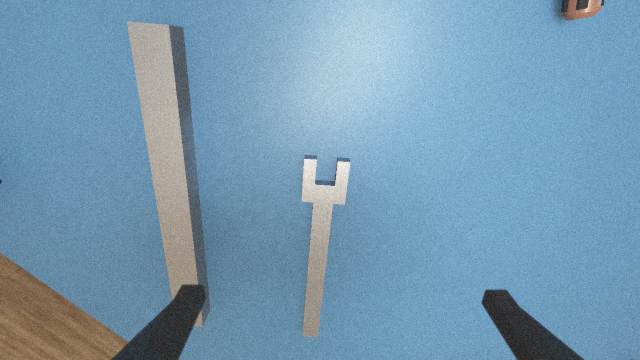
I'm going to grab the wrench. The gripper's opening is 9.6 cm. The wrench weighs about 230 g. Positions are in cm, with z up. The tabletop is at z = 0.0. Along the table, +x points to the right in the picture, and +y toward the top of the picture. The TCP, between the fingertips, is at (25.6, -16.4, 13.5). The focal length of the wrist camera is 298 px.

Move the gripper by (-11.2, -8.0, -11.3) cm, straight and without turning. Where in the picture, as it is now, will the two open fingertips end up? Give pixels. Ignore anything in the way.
(130, 262) and (250, 264)

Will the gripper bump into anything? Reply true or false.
false

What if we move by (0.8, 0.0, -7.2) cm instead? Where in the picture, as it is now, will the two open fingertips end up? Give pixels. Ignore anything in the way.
(264, 196) and (433, 199)

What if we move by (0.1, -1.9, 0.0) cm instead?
(215, 329) and (473, 333)
